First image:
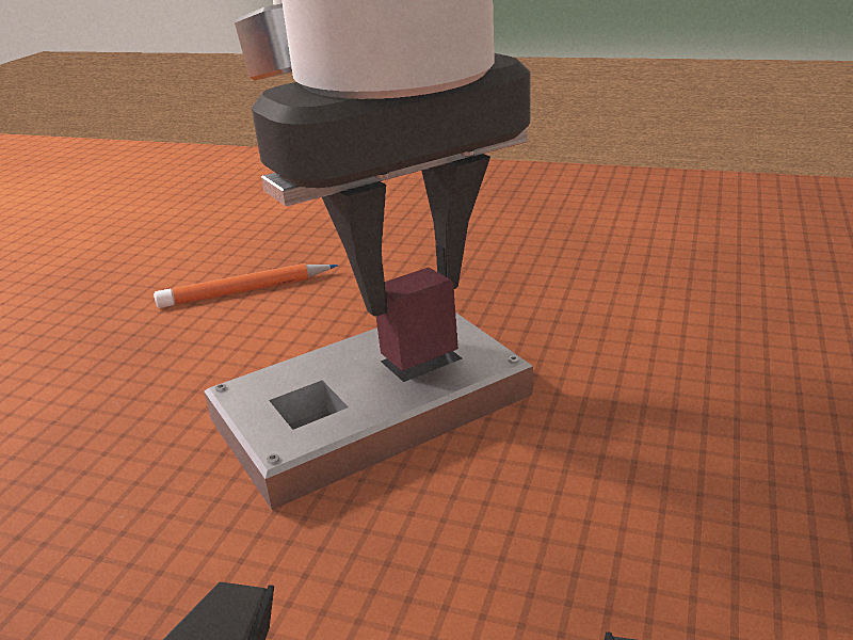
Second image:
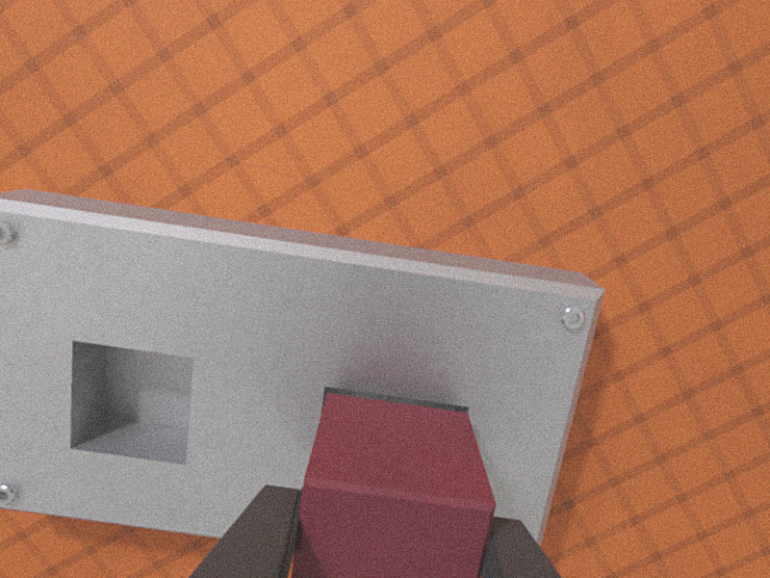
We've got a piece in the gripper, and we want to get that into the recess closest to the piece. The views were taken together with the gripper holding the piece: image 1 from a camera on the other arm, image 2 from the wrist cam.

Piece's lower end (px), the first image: (419, 352)
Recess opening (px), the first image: (421, 359)
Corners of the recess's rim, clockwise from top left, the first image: (380, 361), (437, 339), (462, 358), (403, 382)
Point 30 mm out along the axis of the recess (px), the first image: (416, 294)
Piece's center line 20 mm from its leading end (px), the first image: (415, 308)
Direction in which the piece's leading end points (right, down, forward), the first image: [0.08, 0.88, 0.47]
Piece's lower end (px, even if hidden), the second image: (390, 443)
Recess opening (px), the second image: (389, 441)
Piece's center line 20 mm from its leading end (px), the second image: (390, 503)
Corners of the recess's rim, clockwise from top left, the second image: (324, 386), (469, 407), (452, 493), (312, 474)
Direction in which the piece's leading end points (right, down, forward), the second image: [0.01, -0.21, 0.98]
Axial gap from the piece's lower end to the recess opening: 3 mm
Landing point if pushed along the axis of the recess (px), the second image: (390, 436)
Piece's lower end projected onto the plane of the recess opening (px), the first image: (419, 358)
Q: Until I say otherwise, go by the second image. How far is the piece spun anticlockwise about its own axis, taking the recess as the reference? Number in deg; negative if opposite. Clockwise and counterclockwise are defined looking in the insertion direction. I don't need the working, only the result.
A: 0
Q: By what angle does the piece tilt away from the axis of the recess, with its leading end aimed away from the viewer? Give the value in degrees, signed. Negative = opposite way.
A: 2
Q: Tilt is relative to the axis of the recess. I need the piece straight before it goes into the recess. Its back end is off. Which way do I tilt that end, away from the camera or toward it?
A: Away from the camera.
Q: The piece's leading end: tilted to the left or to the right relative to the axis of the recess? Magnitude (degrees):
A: 0°
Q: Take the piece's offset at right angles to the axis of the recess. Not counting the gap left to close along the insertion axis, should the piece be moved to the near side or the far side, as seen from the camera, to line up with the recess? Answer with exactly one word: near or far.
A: far
